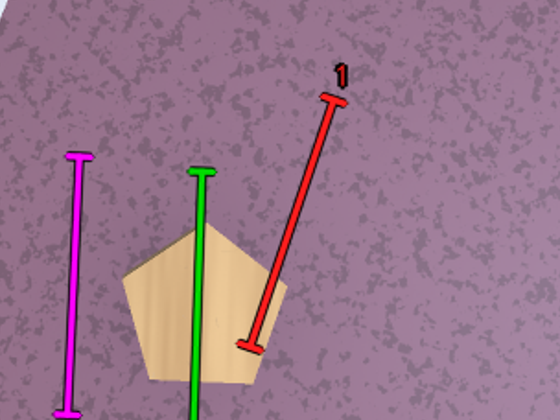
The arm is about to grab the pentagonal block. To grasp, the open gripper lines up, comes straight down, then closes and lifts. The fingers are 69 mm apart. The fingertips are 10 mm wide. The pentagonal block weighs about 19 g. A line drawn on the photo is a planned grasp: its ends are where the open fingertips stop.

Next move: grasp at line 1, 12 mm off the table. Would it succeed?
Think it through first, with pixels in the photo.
Open fingertips: (250, 346) and (333, 99)
Way in: a finger hits the pentagonal block at (243, 363).
Answer: No
